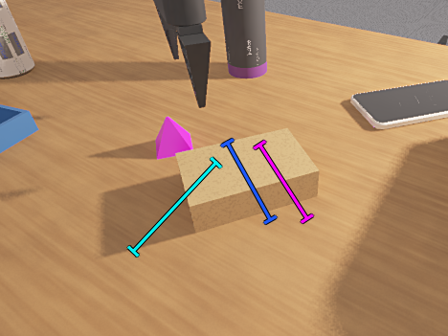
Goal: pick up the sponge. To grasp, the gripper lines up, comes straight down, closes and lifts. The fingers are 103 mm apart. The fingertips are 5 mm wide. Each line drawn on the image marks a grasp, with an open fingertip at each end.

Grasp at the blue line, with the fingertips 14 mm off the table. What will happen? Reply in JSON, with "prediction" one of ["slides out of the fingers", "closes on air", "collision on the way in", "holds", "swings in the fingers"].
{"prediction": "holds"}
